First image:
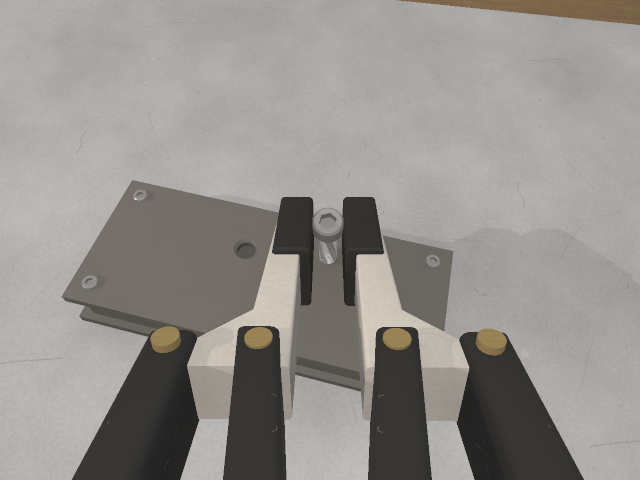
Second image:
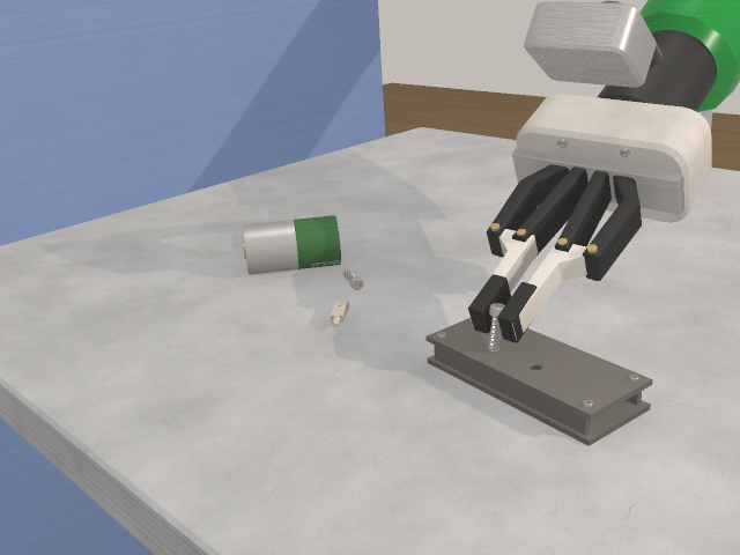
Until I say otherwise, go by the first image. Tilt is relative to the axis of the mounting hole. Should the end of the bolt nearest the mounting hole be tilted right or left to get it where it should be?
left
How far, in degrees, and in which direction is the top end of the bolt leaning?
3° to the left
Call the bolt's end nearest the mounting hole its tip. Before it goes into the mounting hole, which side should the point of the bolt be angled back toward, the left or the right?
It should be angled back toward the left.
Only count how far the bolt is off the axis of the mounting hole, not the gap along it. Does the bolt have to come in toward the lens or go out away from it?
out
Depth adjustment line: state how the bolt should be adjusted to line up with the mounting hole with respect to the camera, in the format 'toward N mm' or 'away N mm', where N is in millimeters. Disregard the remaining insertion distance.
away 4.5 mm
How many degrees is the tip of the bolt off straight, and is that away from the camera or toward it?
8°, away from the camera
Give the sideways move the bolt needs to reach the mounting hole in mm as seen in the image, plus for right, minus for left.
-23.0 mm
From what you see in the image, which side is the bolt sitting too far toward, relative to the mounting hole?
The right
